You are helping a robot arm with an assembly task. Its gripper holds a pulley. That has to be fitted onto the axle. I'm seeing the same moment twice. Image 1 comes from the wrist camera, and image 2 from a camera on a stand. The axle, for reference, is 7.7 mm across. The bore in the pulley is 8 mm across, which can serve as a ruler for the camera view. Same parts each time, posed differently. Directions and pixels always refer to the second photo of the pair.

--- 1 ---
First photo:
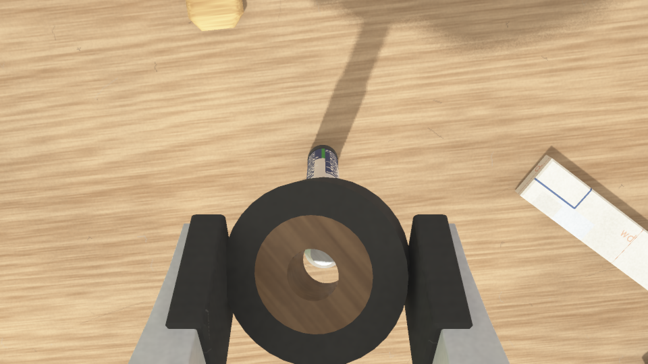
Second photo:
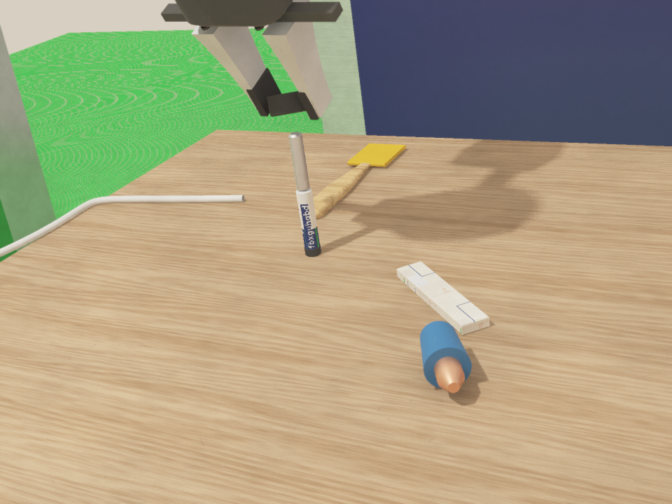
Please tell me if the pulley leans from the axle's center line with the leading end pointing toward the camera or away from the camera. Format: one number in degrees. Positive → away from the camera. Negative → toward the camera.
-17

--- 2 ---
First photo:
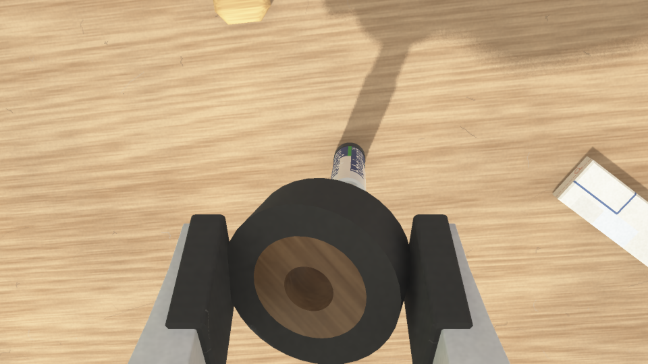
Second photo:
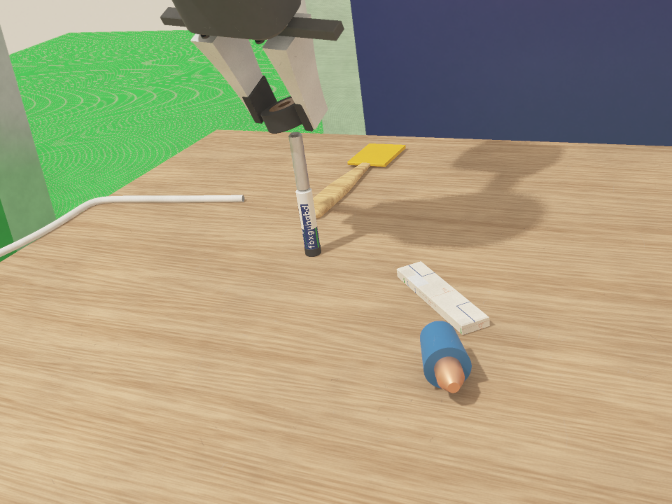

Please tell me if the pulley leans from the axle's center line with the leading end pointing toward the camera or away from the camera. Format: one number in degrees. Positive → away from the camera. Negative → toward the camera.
-3

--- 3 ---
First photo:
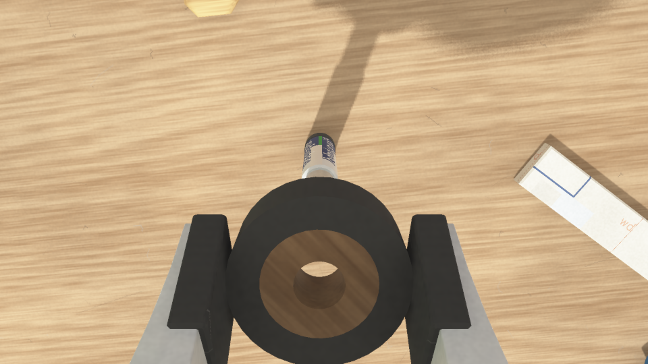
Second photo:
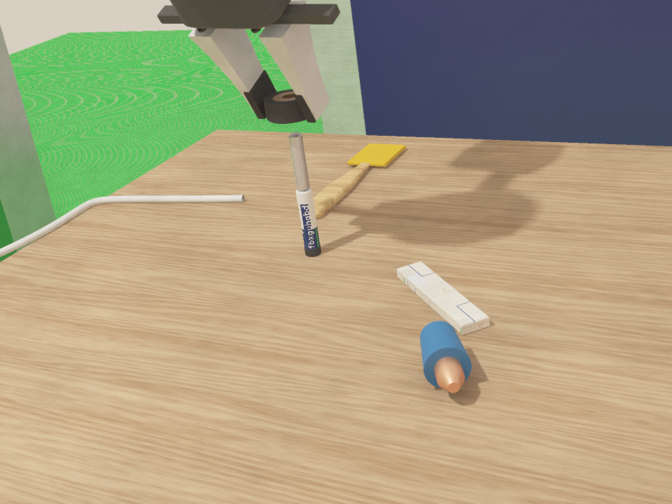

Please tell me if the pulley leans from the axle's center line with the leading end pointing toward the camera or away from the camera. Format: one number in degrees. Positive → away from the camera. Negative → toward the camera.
0

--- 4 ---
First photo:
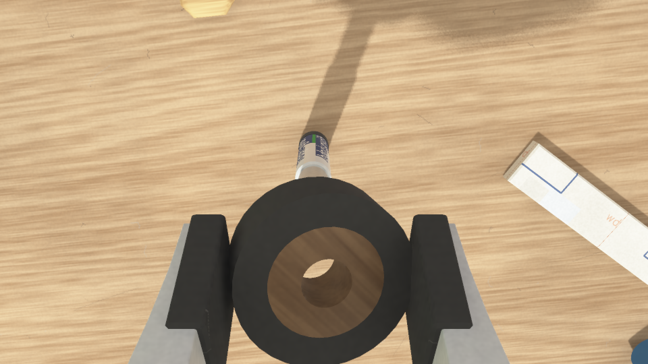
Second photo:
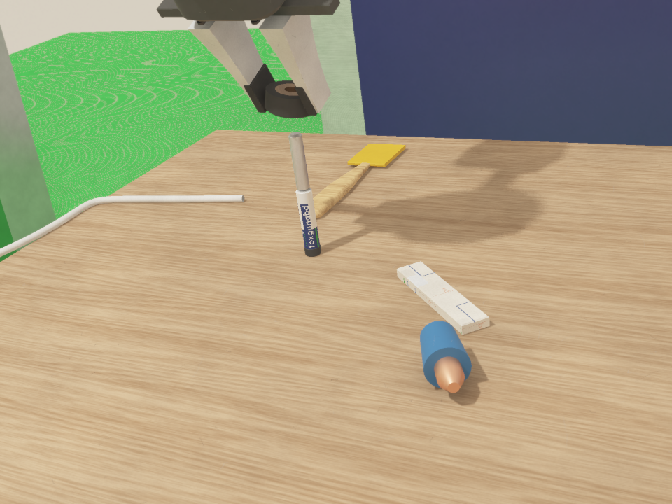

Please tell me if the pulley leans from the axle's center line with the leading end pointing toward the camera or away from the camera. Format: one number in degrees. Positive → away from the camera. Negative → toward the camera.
6

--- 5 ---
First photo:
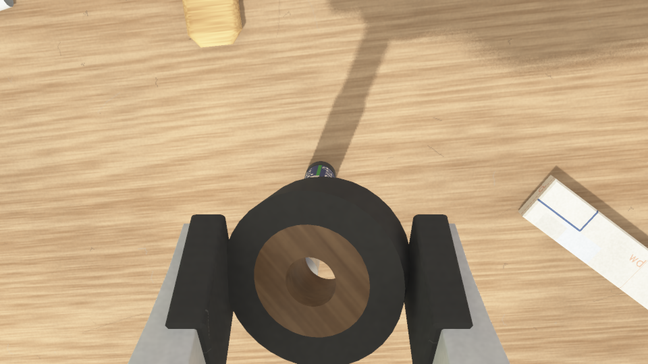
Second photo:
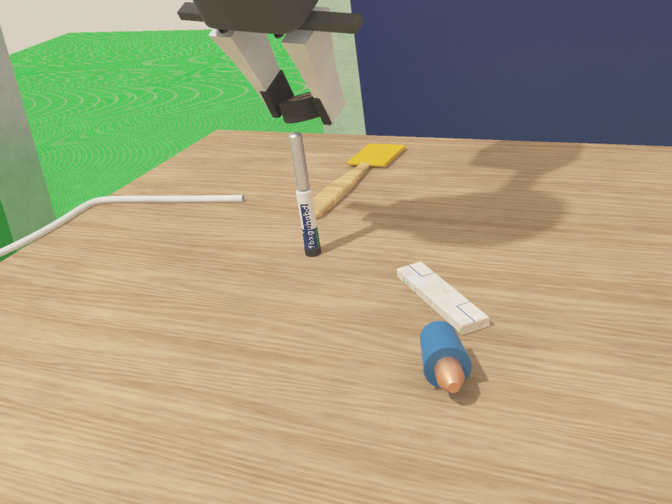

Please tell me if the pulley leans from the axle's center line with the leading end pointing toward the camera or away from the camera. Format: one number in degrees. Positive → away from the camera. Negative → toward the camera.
-9
